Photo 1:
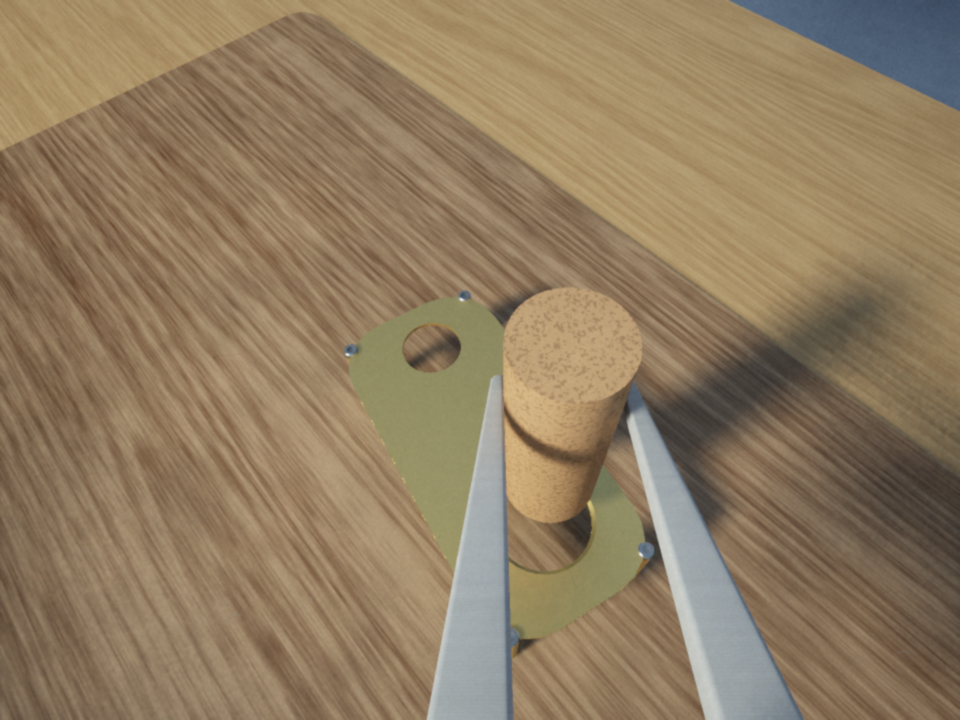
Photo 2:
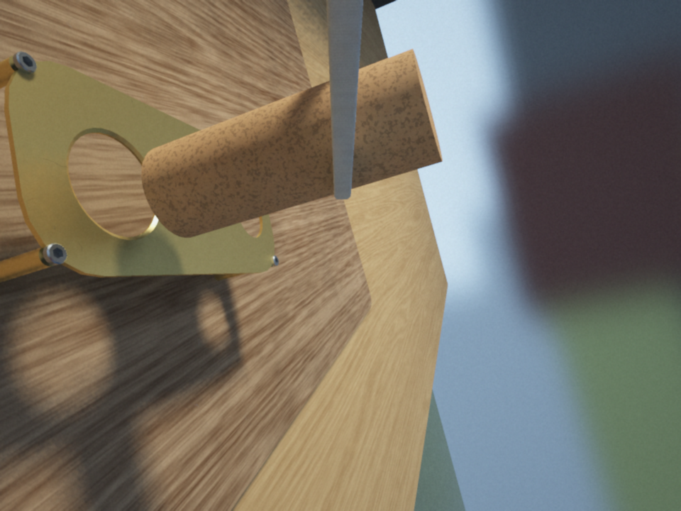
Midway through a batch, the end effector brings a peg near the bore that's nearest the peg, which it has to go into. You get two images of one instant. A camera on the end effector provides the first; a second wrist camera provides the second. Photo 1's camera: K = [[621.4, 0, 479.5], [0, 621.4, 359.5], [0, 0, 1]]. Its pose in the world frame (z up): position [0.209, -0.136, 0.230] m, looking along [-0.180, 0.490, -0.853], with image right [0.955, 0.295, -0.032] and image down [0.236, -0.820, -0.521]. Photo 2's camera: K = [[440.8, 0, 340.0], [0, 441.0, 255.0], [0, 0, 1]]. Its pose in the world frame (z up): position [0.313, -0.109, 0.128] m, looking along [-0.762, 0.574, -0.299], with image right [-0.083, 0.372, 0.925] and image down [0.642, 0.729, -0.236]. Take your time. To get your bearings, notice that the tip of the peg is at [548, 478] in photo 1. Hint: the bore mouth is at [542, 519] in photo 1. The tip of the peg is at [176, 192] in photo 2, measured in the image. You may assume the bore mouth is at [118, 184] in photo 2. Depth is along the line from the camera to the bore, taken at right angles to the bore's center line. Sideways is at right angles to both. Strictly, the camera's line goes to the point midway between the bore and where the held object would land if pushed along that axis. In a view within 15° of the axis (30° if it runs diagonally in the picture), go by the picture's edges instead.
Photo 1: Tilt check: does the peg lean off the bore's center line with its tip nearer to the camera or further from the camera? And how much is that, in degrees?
0 deg

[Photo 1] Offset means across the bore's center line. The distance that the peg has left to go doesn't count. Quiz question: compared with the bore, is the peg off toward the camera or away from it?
Away from it

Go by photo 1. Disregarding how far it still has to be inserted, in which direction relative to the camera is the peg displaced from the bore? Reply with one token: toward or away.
away
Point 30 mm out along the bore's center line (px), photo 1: [548, 487]
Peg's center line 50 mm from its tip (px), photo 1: [561, 403]
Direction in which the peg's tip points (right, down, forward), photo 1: [0.03, 0.52, 0.85]
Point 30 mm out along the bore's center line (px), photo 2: [202, 153]
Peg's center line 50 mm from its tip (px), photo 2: [329, 140]
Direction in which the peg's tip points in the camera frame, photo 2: [-0.92, 0.24, 0.30]
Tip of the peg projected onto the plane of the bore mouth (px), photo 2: [139, 205]
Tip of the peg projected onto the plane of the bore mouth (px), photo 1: [545, 493]
